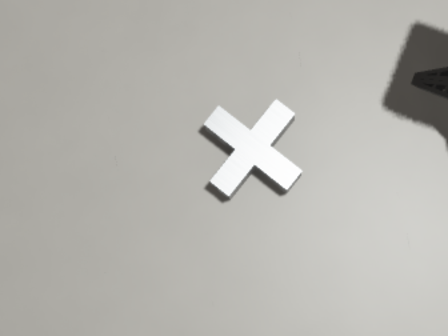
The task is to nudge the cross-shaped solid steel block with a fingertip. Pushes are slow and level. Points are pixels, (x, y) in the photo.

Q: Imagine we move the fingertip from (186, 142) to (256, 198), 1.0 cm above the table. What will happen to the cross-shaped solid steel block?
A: It slides, and turns counterclockwise by about 55° (seen from above).
